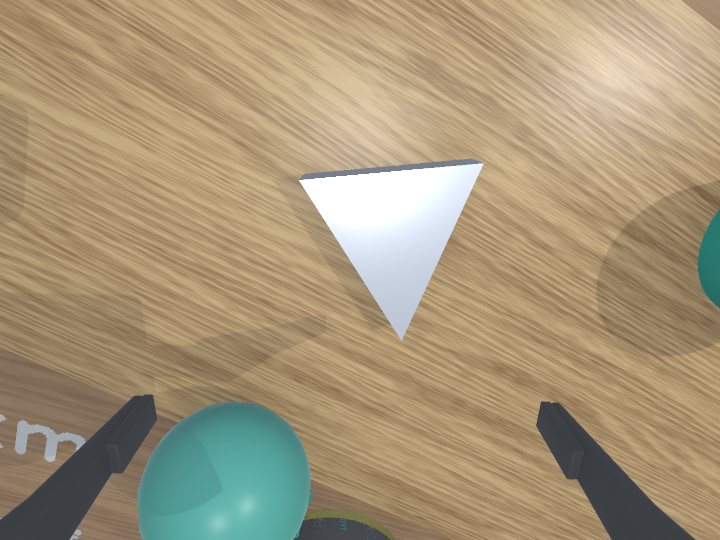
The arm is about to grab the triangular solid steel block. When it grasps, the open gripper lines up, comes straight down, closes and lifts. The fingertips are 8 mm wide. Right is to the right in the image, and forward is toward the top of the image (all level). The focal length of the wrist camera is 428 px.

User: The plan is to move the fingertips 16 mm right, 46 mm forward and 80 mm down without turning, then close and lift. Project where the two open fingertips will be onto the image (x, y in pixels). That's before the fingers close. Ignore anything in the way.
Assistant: (268, 173) and (513, 180)

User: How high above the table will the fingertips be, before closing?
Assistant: 7 mm

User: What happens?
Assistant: It's held firmly, and lifts cleanly.

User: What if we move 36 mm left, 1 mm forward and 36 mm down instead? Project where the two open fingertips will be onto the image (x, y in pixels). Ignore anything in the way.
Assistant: (92, 332) and (386, 338)

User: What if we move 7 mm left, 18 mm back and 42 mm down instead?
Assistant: (195, 373) and (462, 378)

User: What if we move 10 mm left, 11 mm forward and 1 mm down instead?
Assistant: (107, 366) and (499, 373)

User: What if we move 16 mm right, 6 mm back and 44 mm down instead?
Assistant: (260, 338) and (530, 343)

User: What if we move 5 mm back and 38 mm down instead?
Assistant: (208, 345) and (490, 351)

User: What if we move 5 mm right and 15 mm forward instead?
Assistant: (166, 353) and (566, 360)

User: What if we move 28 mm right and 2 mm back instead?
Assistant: (271, 414) and (646, 420)
